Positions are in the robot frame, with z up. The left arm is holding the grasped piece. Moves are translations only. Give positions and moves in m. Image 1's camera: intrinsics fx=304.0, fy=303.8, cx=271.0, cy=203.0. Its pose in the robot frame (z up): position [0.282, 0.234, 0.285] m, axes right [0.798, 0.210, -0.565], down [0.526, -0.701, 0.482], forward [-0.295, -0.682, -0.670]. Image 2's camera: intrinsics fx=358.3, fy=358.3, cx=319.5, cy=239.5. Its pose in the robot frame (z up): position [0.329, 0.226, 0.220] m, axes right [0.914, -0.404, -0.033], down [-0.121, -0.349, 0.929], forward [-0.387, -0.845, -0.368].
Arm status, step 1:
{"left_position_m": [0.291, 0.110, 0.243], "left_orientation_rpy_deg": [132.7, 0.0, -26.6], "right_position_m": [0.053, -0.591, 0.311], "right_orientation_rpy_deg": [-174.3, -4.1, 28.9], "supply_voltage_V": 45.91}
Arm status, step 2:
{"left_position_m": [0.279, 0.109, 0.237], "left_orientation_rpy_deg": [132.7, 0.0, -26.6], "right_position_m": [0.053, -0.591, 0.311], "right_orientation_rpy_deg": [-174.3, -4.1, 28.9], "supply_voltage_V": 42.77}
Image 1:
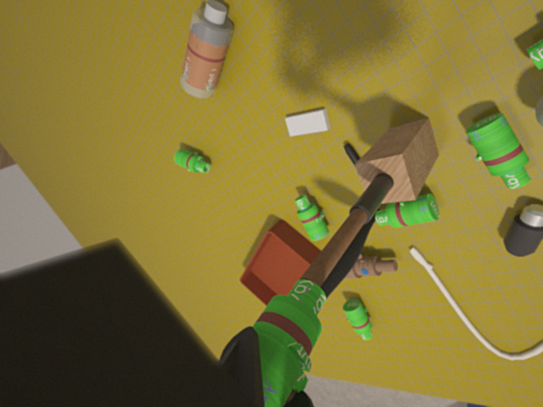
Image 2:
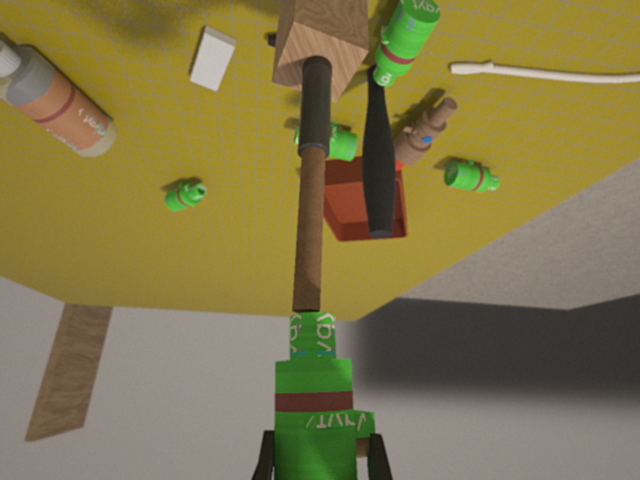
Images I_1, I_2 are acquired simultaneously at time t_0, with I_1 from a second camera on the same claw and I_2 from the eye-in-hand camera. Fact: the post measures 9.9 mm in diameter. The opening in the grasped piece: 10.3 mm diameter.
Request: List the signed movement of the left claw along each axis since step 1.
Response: [-0.012, -0.001, -0.006]
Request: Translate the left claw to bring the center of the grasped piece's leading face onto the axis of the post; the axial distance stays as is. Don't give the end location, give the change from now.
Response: [-0.003, 0.000, 0.000]
